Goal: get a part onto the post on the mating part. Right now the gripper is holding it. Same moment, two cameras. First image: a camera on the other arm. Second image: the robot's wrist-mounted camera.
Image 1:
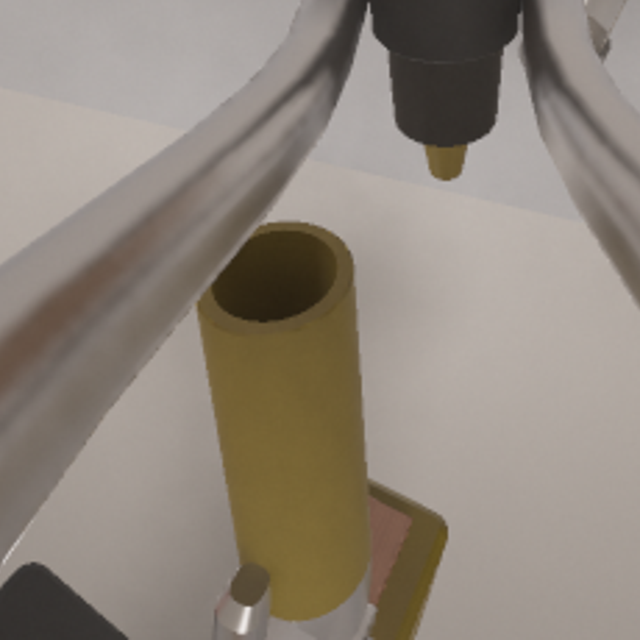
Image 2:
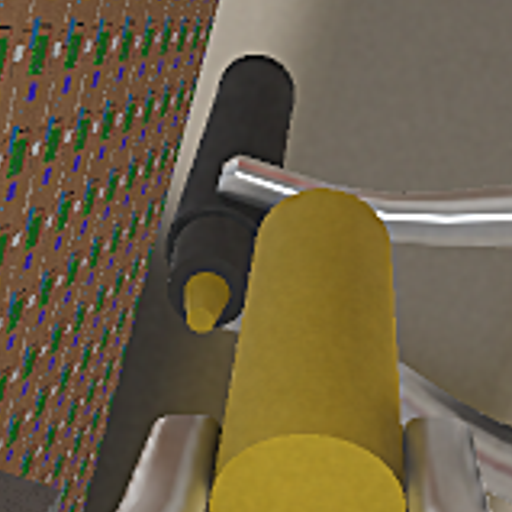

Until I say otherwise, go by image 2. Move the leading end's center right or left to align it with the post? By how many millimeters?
left, 15.3 mm
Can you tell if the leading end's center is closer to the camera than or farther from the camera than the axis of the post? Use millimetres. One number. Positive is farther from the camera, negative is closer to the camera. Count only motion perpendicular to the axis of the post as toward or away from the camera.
-17.2
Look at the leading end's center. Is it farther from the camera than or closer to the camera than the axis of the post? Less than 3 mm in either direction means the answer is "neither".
closer
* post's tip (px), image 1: (445, 169)
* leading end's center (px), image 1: (275, 273)
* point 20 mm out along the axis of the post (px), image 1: (446, 288)
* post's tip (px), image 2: (200, 320)
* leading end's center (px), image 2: (323, 251)
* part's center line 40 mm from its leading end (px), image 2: (312, 433)
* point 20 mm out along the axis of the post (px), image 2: (180, 399)
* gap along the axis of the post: 5.2 mm
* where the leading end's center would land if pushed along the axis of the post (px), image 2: (324, 233)
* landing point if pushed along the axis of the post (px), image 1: (271, 238)
